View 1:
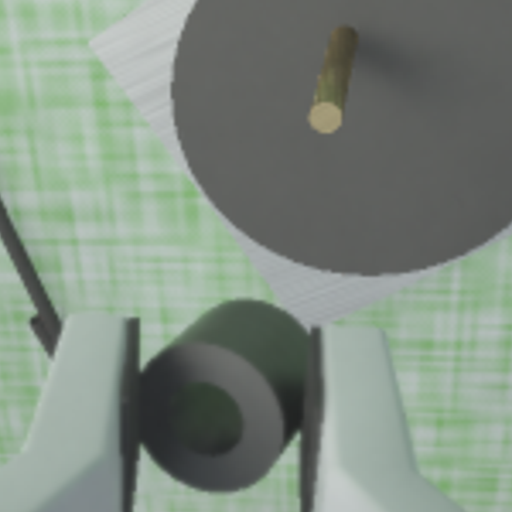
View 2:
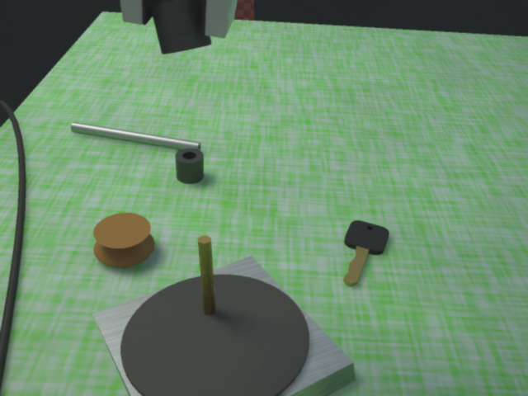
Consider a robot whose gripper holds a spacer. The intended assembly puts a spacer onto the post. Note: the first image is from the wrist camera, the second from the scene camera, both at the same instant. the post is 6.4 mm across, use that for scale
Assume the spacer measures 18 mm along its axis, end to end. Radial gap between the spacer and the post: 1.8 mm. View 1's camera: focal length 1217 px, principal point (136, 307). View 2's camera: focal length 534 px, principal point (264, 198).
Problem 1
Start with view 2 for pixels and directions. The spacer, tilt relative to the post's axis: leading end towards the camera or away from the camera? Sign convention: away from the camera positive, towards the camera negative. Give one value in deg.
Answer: -14
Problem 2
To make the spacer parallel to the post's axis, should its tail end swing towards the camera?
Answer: yes
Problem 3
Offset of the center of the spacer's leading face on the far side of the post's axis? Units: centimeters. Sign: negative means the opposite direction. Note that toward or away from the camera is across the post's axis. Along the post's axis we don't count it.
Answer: 0.16
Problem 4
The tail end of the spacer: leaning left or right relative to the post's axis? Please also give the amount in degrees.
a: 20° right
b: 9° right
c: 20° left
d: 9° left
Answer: d
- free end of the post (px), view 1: (325, 117)
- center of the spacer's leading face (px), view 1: (253, 368)
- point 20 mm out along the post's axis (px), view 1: (315, 159)
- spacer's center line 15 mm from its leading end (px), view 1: (213, 410)
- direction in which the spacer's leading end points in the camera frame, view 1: [0.41, -0.31, 0.86]
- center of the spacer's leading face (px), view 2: (187, 49)
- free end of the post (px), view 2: (204, 239)
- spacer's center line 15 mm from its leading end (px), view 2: (178, 9)
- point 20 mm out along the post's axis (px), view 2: (201, 204)
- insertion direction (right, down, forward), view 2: [0.00, 0.85, 0.52]
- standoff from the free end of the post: 9.09 cm
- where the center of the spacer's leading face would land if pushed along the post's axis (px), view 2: (201, 237)
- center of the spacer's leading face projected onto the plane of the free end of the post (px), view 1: (317, 111)
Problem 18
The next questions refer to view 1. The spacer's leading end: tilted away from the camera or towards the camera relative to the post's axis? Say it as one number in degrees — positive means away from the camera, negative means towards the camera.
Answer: 10
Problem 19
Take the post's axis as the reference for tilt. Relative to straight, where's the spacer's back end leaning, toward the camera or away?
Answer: It's leaning toward the camera.
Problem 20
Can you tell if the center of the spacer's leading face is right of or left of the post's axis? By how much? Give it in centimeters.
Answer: left, 0.18 cm
